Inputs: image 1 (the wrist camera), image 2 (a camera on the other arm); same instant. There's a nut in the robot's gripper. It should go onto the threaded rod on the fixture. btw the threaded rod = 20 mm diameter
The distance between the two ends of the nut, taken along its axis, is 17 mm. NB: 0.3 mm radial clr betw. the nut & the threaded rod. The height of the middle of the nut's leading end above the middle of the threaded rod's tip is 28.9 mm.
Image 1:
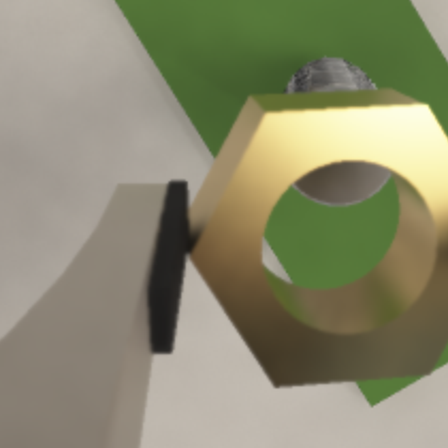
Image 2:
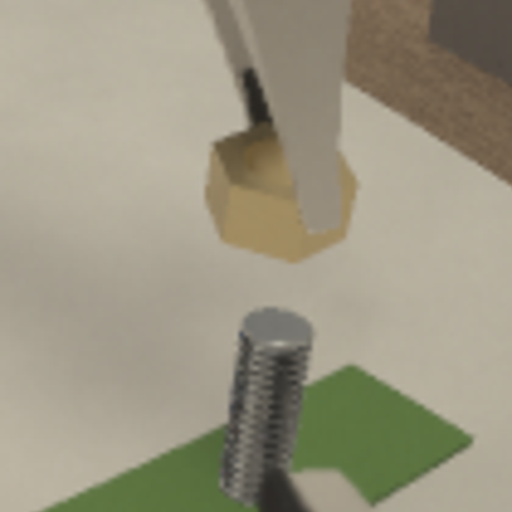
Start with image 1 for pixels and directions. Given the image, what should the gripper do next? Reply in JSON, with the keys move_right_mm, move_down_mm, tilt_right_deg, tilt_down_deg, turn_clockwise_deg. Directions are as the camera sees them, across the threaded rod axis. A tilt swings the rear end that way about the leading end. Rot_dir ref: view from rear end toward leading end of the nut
{"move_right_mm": 2.9, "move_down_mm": -3.7, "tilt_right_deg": -9, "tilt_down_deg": 0, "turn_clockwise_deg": 0}
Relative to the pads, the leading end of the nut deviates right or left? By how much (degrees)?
Left, 8°
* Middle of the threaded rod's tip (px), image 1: (338, 147)
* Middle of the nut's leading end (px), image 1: (323, 213)
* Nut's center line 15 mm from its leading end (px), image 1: (346, 243)
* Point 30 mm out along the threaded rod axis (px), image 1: (346, 187)
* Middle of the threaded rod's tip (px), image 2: (277, 325)
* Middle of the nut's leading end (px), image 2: (274, 219)
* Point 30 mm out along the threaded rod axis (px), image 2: (292, 220)
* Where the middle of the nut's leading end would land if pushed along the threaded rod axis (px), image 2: (261, 320)
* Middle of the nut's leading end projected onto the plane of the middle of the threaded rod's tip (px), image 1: (319, 170)
